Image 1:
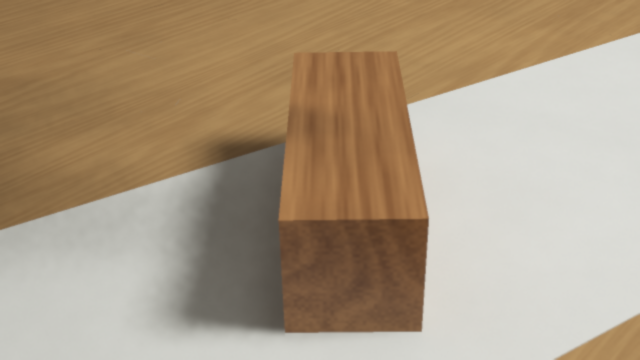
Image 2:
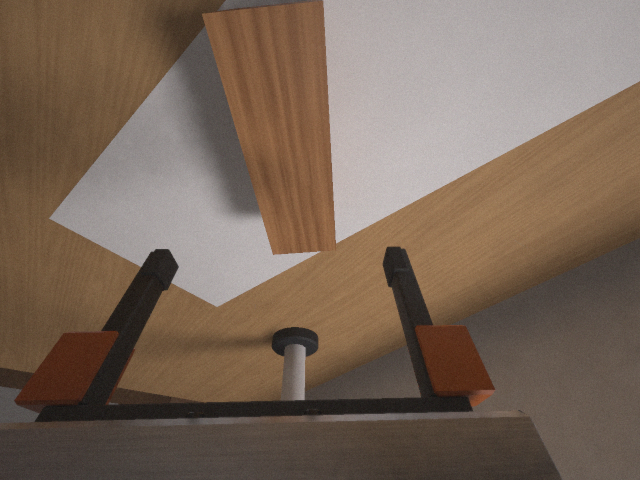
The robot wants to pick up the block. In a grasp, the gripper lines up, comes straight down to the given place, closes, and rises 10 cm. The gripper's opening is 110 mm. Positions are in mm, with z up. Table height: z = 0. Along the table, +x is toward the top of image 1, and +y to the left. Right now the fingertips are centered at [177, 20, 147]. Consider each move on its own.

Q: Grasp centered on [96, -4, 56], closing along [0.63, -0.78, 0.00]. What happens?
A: It slips out as the fingers close.

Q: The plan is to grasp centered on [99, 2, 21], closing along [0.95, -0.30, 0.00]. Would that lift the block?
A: No

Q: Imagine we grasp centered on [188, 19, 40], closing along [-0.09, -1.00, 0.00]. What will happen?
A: It's held firmly, and lifts cleanly.
